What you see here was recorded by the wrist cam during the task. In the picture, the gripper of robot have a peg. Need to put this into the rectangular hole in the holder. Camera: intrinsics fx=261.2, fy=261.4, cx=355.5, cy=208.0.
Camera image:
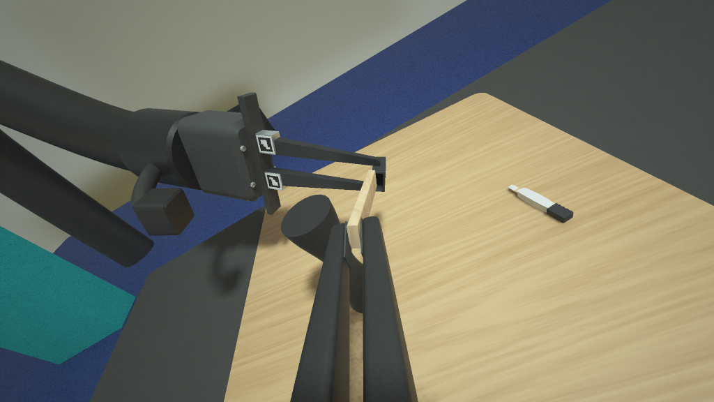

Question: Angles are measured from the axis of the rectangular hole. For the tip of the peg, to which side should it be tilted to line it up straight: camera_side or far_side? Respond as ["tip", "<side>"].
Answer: ["tip", "camera_side"]
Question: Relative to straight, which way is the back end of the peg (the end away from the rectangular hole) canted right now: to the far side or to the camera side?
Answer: Camera side
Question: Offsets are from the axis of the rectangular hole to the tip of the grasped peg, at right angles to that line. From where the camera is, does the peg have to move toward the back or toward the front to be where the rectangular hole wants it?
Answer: back
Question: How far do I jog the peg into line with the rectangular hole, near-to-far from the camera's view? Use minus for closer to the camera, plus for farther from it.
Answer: +11.6 mm
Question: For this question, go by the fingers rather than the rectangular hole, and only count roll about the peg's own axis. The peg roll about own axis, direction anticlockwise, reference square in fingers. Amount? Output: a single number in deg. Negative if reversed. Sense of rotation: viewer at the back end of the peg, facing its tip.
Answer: -9
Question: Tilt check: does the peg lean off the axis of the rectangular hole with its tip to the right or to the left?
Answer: Right
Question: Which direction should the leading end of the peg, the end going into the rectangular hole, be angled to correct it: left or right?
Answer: left
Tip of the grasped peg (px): (372, 178)
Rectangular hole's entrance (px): (378, 182)
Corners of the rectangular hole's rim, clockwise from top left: (374, 173), (383, 174), (382, 190), (373, 189)
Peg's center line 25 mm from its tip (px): (367, 193)
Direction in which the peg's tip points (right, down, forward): [0.17, -0.46, 0.87]
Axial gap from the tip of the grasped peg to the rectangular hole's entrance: 1.72 cm
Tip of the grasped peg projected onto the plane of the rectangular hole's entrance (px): (373, 167)
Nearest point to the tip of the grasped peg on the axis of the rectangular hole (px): (377, 193)
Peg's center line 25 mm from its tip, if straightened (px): (370, 198)
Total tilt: 8°
